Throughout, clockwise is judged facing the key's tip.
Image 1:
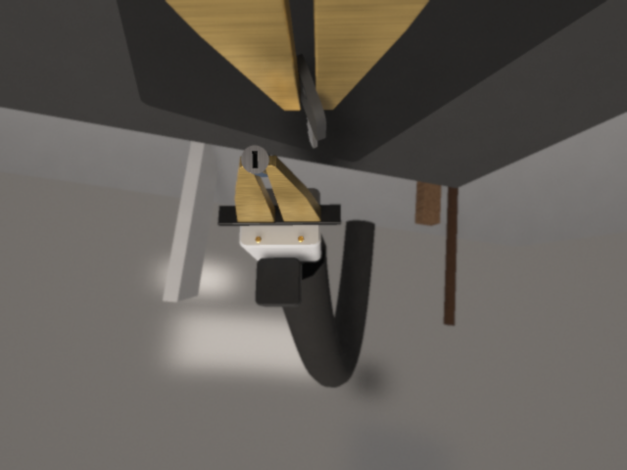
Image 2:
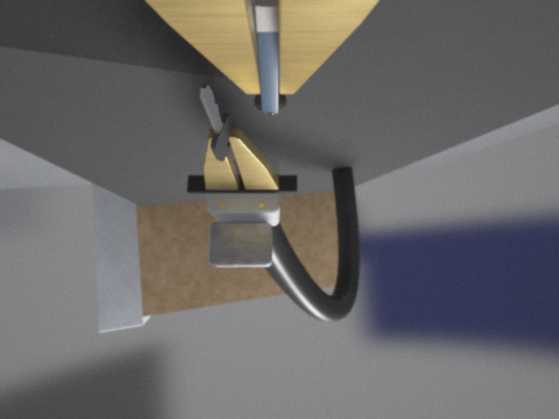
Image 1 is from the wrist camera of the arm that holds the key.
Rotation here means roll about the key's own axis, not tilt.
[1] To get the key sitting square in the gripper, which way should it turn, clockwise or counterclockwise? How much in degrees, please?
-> counterclockwise, 20°
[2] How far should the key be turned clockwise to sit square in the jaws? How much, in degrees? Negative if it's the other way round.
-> -20
